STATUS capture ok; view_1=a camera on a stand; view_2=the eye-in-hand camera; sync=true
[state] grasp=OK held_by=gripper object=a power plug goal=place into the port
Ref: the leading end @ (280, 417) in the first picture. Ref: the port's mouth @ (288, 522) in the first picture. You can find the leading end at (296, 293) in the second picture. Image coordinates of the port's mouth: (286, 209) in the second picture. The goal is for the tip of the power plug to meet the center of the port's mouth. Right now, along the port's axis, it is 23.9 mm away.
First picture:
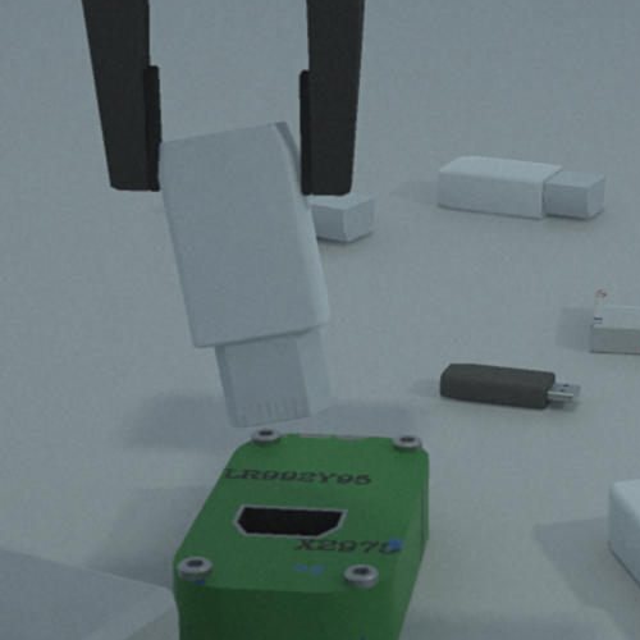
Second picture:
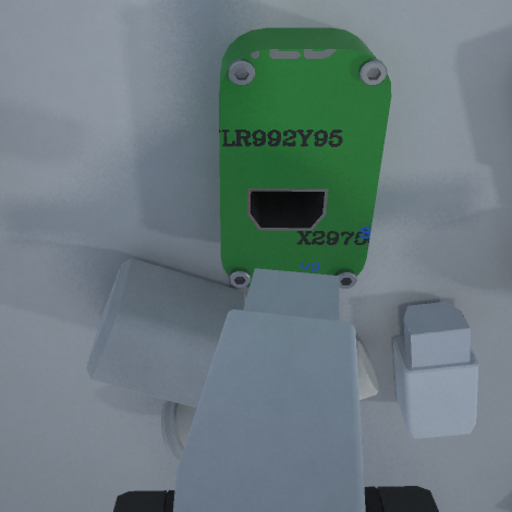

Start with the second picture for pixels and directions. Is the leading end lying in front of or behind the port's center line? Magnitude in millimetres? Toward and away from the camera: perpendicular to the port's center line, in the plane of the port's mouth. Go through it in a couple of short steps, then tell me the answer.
The second picture: leading end at (296, 293), port at (286, 209)
The first picture: leading end at (280, 417), port at (288, 522)
Let g be the gap along the axis, d the offset away from the second picture's camera, and s the offset to the right in the second picture
s ≈ -0.9 mm
In the second picture it looks 18.6 mm out along the axis: 0.62 g + 0.78 d = 18.6
In the first picture it looks 19.8 mm out along the axis: 0.91 g - 0.42 d - 0.01 s = 19.8
Solving: g = 24.0 mm, d = 4.8 mm
Final answer: Behind, 4.8 mm

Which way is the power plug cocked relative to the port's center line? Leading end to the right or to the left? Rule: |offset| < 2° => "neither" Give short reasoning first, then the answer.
Leading end at (296, 293)
30 mm back along its center line: (282, 405)
If it were straight, that would be at (318, 433)
The difference has a component of 31.0 px to the left
At about 5.92 px/mm, that's 31.0 / 5.92 = 5.2 mm
Its back end leans asin(5.2 / 30) = 10° that way, so its leading end points to the right
Final answer: Right

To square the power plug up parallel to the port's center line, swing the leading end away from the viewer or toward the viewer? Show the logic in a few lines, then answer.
If it were straight, the power plug would be seen about 48° from end-on
It's seen about 36° from end-on
Its back end leans 48 - 36 = 12° toward the viewer, so its leading end points away from the viewer
Final answer: Toward

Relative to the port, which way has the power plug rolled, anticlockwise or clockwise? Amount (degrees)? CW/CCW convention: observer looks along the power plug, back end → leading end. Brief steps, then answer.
Across its leading end, its midline runs from (255, 289) to (339, 297)
Matched to the port, that would run from (255, 286) to (338, 300)
So it's rolled about 4° anticlockwise
Final answer: Anticlockwise, 4°

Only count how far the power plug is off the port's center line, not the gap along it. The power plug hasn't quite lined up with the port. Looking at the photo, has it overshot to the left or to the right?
It has overshot to the left.
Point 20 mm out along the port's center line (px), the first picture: (285, 426)
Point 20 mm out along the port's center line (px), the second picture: (295, 264)
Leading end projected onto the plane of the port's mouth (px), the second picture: (285, 224)
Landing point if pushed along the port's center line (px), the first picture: (283, 532)

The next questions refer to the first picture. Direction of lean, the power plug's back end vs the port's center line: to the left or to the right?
Left

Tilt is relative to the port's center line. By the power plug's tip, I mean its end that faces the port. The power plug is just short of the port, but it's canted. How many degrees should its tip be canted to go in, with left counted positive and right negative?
+10°
